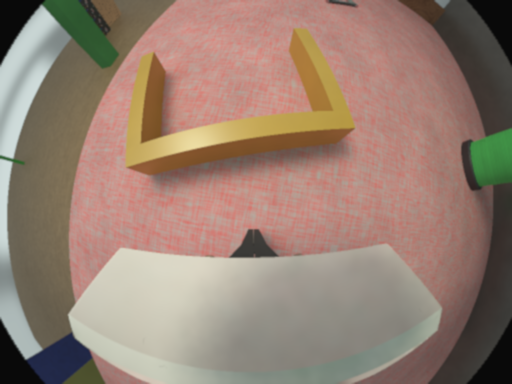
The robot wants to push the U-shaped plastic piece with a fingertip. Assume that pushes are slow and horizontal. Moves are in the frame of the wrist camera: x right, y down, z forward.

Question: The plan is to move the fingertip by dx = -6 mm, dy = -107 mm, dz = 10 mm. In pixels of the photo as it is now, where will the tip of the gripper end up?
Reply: (246, 93)

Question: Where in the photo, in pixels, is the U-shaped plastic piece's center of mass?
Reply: (232, 102)

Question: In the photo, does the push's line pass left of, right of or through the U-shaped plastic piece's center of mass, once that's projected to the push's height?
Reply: Right of it

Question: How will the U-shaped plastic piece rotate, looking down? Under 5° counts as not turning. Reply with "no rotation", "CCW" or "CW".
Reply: CCW
